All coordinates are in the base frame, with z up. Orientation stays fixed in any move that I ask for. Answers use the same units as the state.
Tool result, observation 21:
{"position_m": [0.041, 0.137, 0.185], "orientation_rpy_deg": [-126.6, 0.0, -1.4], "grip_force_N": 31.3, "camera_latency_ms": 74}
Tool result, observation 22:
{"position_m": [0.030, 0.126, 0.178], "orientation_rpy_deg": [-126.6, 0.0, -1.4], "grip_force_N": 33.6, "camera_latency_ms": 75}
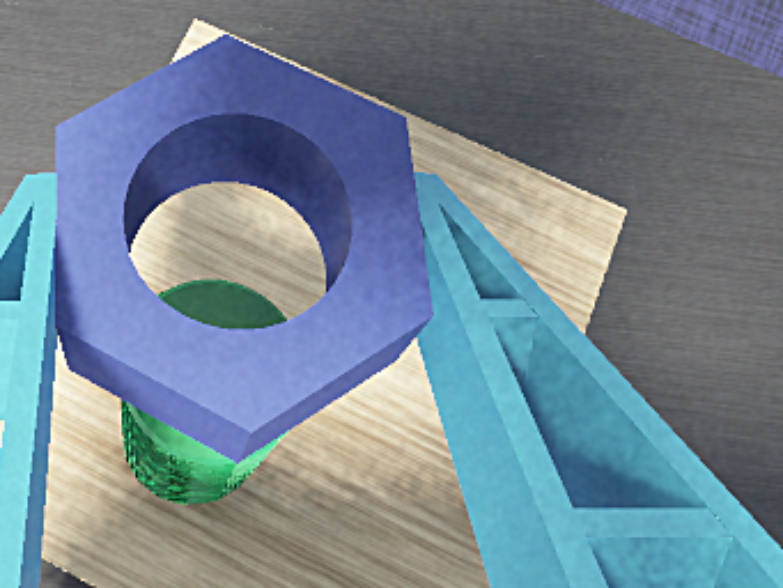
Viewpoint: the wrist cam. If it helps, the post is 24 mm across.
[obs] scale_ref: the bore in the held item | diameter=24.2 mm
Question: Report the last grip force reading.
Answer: 33.6 N
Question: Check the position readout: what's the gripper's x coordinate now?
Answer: 0.030 m
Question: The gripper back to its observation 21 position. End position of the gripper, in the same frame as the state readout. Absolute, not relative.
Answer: [0.041, 0.137, 0.185]
